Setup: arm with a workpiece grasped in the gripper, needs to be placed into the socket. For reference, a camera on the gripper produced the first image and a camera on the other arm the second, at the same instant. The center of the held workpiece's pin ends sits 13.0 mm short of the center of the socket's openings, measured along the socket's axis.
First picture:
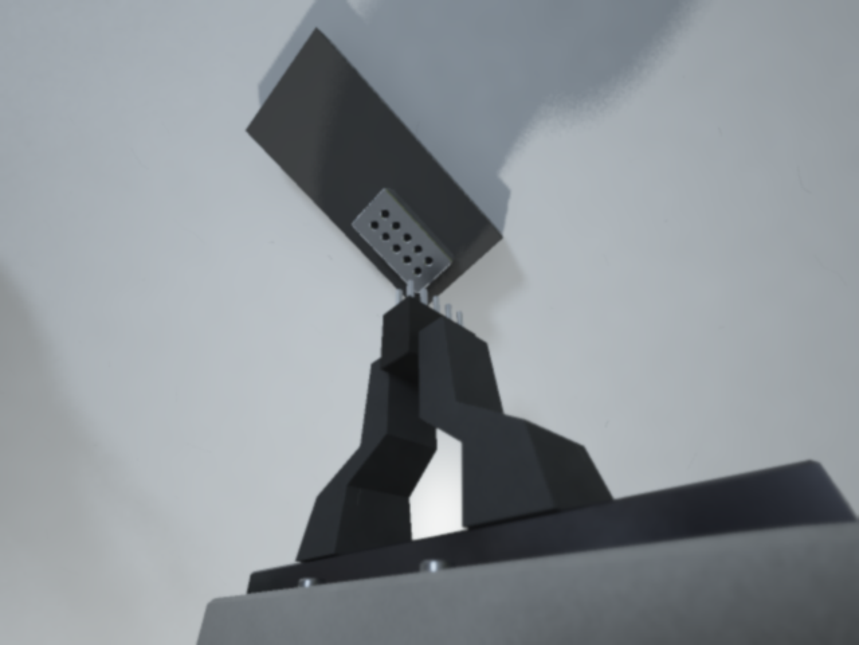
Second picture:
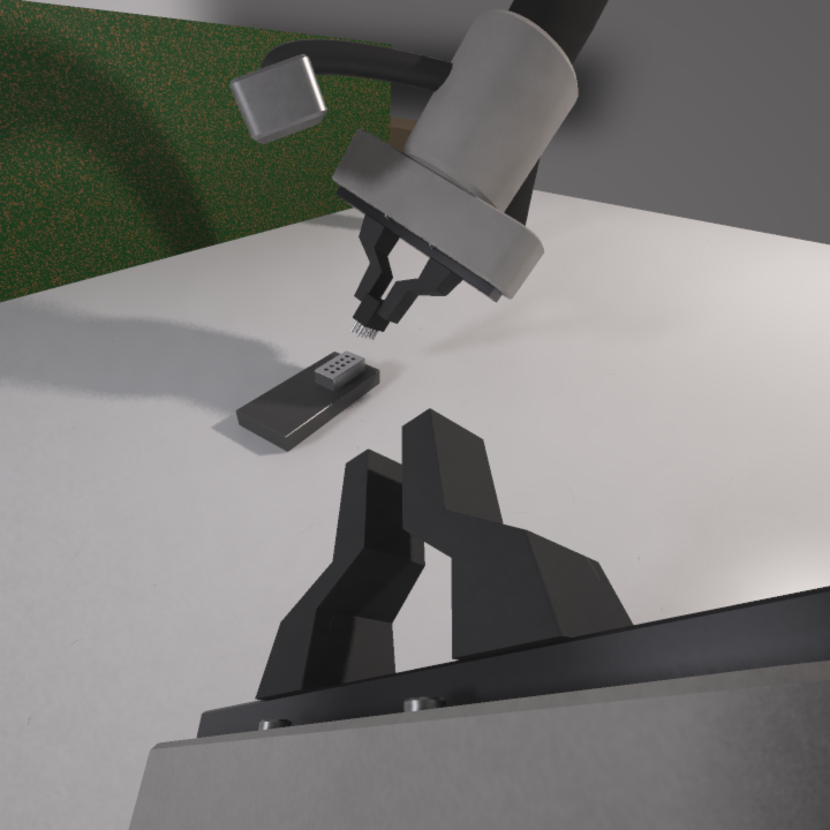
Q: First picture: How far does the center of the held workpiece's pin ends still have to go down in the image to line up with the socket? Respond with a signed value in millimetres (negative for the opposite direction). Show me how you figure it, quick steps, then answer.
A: Leading end at x=430, y=302, socket at x=401, y=243
Gap along the axis ≈ 13.0 mm
Pushed straight in, it lands at x=436, y=291
Its miss has a component of 47.7 px down in the image
Scale that way ≈ 3.01 px/mm
Offset = 47.7 / 3.01 = 15.8 mm
So: -15.8

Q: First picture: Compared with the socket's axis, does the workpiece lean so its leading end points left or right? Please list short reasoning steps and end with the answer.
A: Leading end at x=430, y=302
10 mm back along its center line: x=431, y=329
If it were straight, that would be at x=424, y=312
The difference has a component of 5.7 px right
At about 3.51 px/mm, that's 5.7 / 3.51 = 1.6 mm
Its rear end leans asin(1.6 / 10) = 9° that way, so its leading end points left
So: left

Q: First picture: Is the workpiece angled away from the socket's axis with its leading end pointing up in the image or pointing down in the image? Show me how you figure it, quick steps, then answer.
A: Leading end at x=430, y=302
10 mm back along its center line: x=431, y=329
If it were straight, that would be at x=424, y=312
The difference has a component of 18.5 px down in the image
At about 3.37 px/mm, that's 18.5 / 3.37 = 5.5 mm
Its rear end leans asin(5.5 / 10) = 33° that way, so its leading end points up in the image
So: up

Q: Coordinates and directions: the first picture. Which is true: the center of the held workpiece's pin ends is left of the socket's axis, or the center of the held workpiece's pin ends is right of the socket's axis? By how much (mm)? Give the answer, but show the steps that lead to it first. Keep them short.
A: Leading end at x=430, y=302, socket at x=401, y=243
Gap along the axis ≈ 13.0 mm
Pushed straight in, it lands at x=436, y=291
Its miss has a component of 34.6 px right
Scale that way ≈ 2.98 px/mm
Offset = 34.6 / 2.98 = 11.6 mm
So: 11.6 mm right
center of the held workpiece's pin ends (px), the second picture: x=361, y=335
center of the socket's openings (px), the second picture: x=340, y=363
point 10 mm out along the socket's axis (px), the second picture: x=339, y=350
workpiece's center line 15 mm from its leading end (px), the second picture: x=373, y=316
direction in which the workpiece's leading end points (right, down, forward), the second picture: [-0.54, 0.80, 0.27]
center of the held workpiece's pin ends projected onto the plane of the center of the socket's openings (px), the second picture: x=362, y=353
